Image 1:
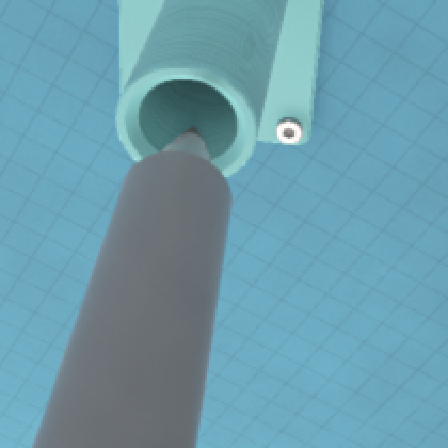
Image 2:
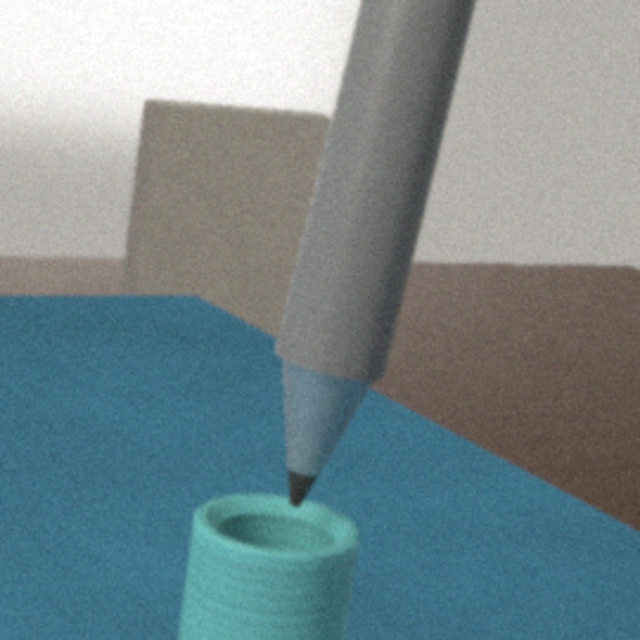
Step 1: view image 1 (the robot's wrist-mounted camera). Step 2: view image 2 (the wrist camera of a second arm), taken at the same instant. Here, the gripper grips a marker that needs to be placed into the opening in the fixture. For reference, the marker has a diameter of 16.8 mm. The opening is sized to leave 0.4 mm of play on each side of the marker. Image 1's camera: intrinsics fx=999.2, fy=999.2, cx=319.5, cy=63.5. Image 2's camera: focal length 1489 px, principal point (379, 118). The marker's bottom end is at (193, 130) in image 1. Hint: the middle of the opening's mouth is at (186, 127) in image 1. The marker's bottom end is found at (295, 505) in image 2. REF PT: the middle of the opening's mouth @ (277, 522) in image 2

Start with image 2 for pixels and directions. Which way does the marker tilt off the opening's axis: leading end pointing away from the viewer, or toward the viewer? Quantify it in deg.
toward, 3.3°

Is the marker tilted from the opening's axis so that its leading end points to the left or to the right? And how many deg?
left, 6.1°
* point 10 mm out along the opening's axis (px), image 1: (174, 161)
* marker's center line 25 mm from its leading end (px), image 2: (334, 342)
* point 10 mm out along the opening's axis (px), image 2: (286, 457)
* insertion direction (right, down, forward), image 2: [-0.13, 0.99, 0.08]
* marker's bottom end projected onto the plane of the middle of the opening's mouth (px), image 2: (292, 523)
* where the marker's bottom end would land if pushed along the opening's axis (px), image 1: (196, 121)
